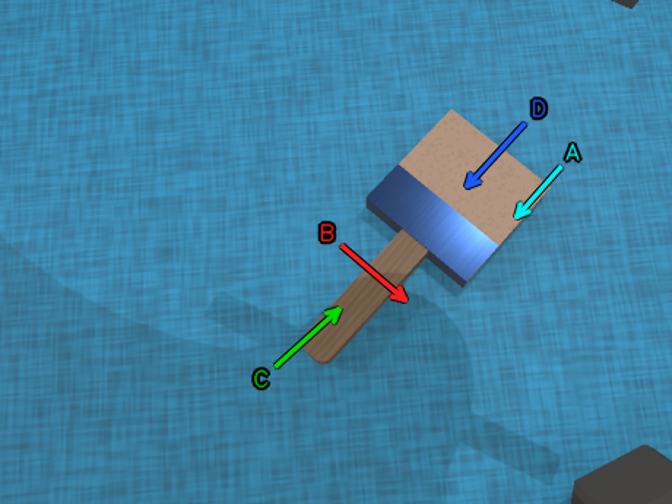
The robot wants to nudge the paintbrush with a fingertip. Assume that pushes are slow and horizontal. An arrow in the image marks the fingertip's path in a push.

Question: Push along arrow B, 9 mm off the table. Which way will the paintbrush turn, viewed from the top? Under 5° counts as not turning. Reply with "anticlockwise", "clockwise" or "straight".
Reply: anticlockwise
